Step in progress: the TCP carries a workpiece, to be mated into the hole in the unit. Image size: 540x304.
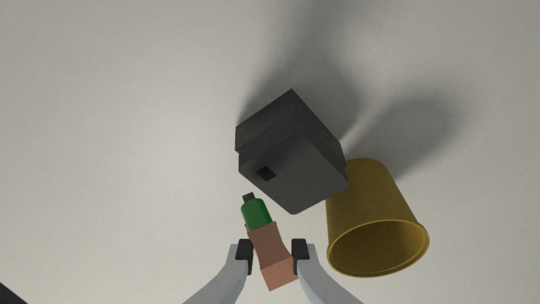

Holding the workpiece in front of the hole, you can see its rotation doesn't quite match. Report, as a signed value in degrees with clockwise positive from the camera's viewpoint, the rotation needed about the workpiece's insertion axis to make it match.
-26 degrees

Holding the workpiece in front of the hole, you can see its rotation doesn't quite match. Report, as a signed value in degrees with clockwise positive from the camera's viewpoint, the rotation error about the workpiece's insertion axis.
+26 degrees

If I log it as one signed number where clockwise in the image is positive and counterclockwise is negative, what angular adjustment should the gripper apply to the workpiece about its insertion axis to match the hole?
-26°

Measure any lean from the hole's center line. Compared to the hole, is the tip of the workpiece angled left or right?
Left.

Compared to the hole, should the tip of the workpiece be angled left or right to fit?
Right.

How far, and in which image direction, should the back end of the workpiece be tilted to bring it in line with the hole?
16° to the left

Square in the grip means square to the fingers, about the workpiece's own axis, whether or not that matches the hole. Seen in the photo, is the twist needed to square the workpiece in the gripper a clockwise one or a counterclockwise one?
It's a clockwise twist.

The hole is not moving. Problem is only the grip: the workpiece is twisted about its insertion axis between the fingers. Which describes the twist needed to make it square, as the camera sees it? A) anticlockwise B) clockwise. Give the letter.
B

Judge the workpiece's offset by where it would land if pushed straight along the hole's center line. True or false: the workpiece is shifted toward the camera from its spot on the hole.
False

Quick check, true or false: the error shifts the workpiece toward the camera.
False

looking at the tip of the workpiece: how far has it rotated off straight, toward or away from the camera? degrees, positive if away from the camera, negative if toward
+5°

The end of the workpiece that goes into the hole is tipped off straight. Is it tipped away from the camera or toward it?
away

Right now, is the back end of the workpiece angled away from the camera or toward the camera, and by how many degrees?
Toward the camera, 5 degrees

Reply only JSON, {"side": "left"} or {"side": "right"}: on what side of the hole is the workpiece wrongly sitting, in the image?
{"side": "left"}
